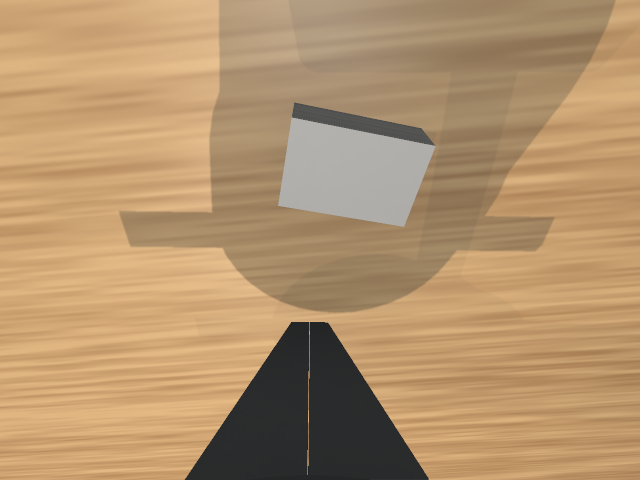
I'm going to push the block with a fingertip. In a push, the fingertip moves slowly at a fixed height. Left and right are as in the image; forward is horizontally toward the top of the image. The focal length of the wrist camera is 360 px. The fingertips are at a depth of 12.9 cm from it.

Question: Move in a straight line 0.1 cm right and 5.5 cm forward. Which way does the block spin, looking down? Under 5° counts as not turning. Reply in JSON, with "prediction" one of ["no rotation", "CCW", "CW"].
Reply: {"prediction": "CW"}

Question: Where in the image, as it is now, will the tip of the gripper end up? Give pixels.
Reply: (311, 189)

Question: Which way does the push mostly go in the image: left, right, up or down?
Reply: up

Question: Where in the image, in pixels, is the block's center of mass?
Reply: (350, 166)

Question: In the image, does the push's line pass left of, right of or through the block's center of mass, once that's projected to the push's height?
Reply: Left of it
